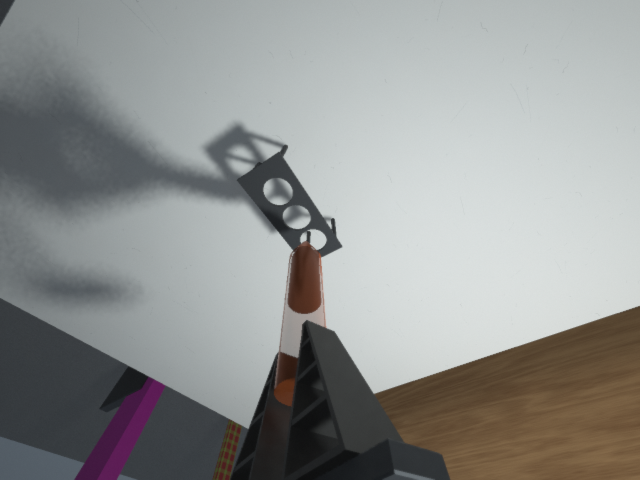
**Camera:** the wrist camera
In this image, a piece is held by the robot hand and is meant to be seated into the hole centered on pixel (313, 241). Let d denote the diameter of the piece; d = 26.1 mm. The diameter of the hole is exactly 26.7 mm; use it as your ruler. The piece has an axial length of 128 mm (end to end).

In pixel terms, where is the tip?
(305, 244)
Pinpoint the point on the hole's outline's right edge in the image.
(326, 242)
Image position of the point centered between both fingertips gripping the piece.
(304, 343)
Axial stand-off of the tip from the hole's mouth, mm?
22.8 mm
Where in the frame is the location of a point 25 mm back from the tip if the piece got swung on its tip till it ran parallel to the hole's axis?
(303, 260)
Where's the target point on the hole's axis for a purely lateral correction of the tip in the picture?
(312, 254)
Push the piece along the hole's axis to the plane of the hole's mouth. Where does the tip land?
(306, 231)
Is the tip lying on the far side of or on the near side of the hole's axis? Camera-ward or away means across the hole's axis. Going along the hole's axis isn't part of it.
Near side
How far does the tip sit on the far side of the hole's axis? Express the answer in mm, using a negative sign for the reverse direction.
-10.5
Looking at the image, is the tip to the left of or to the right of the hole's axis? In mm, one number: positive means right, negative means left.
-7.1
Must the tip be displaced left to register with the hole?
No
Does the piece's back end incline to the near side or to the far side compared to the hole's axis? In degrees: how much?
Near side, 1°
